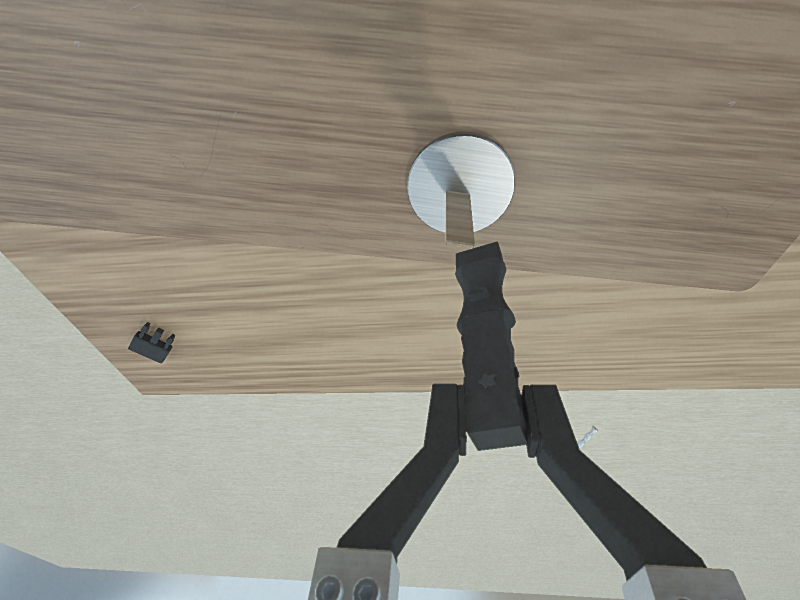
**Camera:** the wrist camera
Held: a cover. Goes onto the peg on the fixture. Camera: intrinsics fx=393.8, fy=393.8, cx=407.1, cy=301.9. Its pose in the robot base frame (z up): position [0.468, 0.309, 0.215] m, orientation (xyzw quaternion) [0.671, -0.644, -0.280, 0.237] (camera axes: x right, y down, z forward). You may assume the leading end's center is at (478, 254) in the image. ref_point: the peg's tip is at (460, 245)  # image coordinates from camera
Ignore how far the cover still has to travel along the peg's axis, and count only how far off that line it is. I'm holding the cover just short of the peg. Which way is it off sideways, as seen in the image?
Right.

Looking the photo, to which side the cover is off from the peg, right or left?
Right

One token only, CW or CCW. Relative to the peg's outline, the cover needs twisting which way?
CW

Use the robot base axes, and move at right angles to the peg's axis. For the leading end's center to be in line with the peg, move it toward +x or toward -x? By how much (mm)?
-x, 2.4 mm

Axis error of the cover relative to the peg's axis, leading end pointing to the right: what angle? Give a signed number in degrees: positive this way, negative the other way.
0

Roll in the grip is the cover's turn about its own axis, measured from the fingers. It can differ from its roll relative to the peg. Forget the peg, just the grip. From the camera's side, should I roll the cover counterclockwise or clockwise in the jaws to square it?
clockwise

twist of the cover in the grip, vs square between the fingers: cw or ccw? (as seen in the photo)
ccw

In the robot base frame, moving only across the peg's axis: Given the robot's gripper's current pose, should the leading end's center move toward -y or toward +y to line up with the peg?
+y

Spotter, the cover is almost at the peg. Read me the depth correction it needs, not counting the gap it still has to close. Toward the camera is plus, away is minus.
-1.0 mm

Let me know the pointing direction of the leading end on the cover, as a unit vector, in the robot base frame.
[0.00, 0.00, -1.00]

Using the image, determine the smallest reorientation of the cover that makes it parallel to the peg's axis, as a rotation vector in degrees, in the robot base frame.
[0, 0, 0]
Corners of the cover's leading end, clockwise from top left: (455, 253), (497, 240), (502, 255), (460, 267)
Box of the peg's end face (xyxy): [445, 241, 474, 249]
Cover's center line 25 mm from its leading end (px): (482, 290)
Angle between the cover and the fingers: 0°
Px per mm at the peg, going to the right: 2.1
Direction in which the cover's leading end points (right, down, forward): [0.07, -0.68, 0.73]
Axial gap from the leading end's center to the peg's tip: 10.1 mm
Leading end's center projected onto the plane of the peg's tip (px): (477, 241)
